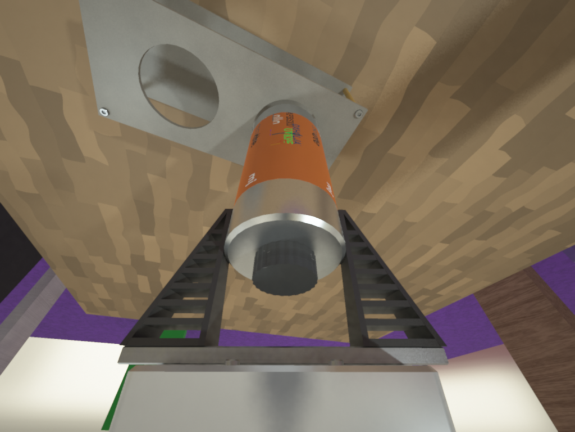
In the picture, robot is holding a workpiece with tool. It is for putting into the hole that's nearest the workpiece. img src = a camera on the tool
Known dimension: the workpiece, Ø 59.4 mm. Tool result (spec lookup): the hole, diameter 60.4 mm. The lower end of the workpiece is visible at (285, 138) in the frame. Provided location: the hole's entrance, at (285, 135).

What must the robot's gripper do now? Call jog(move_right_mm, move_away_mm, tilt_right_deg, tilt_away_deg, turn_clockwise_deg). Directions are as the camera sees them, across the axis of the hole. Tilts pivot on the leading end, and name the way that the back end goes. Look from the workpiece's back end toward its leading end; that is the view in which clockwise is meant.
jog(-0.4, 0.0, 0, 0, 0)
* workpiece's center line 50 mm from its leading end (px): (285, 170)
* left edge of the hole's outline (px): (252, 134)
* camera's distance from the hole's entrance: 21.4 cm
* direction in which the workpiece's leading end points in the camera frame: [0.00, -0.71, 0.70]
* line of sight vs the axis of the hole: 25.3°
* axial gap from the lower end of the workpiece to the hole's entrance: 6.6 mm
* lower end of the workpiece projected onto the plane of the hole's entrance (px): (285, 135)
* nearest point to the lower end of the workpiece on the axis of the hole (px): (285, 138)
